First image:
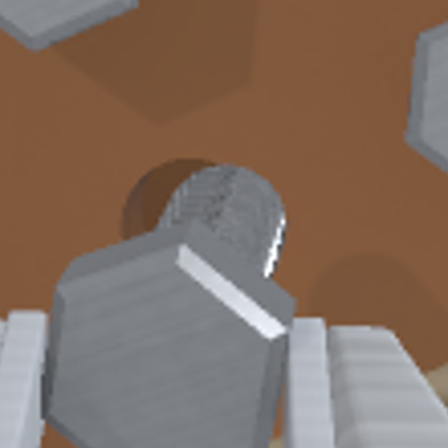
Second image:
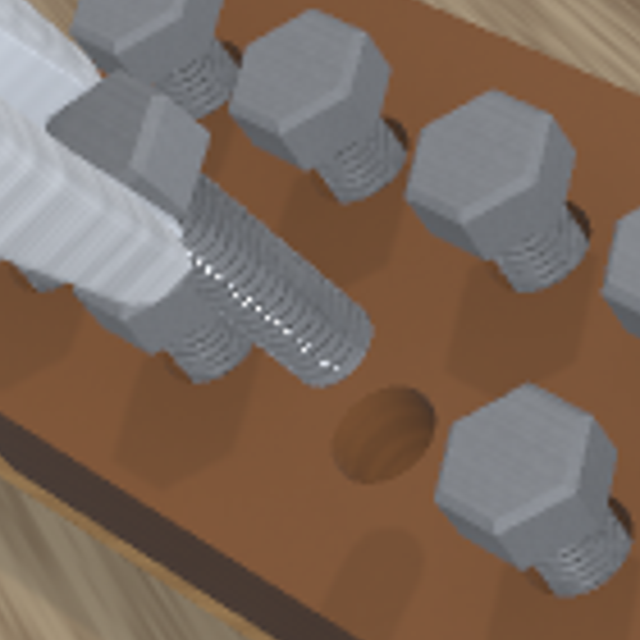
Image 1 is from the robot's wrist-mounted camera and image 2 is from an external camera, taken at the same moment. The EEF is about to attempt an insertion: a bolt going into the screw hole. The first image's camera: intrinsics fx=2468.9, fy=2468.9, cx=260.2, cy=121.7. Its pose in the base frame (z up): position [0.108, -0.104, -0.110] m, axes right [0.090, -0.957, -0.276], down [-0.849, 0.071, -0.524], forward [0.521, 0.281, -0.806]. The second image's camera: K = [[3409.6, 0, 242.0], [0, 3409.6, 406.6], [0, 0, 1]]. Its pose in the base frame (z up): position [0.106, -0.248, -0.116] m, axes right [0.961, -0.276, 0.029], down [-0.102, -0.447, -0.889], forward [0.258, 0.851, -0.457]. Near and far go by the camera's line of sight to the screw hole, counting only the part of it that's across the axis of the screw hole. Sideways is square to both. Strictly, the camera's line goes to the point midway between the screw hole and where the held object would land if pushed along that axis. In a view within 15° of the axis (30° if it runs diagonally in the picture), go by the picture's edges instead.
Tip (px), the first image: (227, 221)
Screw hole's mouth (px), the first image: (190, 227)
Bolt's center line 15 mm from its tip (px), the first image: (188, 309)
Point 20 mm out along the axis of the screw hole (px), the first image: (162, 265)
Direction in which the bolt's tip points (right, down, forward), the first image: [0.10, -0.21, 0.97]
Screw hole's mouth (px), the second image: (383, 434)
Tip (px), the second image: (335, 347)
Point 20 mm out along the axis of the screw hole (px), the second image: (245, 260)
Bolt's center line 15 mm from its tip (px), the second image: (187, 224)
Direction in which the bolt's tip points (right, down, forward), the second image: [0.60, 0.48, 0.64]
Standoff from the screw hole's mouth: 12.0 mm
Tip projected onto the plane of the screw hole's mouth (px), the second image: (415, 449)
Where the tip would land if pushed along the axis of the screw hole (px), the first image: (238, 202)

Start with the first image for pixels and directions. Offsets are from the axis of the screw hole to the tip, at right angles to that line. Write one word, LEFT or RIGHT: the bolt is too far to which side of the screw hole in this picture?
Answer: RIGHT

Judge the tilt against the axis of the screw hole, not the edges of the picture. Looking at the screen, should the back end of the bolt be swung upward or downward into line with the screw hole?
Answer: upward

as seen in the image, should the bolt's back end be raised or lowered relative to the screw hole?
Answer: it should be raised.

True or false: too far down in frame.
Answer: False

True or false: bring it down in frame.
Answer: True

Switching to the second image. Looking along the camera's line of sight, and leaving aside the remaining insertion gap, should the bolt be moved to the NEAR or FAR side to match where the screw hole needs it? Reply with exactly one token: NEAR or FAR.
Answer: FAR

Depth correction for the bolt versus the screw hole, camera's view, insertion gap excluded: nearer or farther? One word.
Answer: farther
